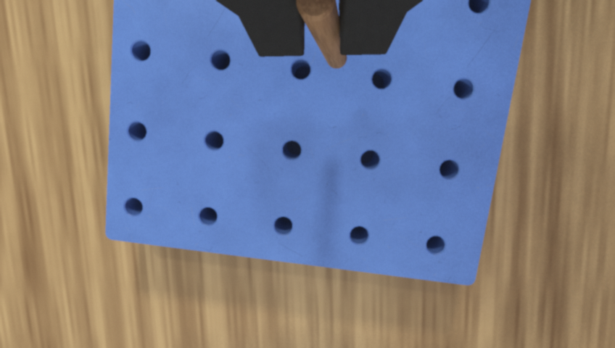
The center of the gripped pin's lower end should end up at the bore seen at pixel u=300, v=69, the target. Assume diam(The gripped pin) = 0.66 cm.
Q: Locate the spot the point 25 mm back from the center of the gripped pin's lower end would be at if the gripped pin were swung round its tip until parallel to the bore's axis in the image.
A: [340, 43]
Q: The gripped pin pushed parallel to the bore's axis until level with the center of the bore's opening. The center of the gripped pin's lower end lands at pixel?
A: [333, 70]
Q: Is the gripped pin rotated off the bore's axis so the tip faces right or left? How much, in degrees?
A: 5 degrees right
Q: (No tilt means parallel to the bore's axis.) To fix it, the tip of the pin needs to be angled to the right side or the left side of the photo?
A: It needs to be angled to the left side.
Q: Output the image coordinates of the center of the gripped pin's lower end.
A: [336, 58]
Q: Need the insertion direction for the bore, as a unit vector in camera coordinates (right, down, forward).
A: [0.04, -0.15, 0.99]
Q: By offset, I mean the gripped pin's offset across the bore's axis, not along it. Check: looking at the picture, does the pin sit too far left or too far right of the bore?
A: Too far right
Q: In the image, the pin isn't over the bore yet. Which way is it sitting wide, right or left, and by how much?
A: Right, 13.5 mm
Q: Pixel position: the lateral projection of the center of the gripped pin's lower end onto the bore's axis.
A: [295, 57]
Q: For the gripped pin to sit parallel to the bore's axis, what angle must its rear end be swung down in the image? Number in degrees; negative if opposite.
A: 0
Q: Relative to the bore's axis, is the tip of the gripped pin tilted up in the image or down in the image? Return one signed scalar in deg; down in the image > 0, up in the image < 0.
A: 0
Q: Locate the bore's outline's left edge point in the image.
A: [291, 69]
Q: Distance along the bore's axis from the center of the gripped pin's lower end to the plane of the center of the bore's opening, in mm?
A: Hard to tell when looking along the axis: probably 21 to 38 mm. A side view would help.
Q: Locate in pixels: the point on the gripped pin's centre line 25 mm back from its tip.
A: [331, 43]
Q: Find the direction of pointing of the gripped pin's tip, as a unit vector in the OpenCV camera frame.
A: [0.13, -0.14, 0.98]
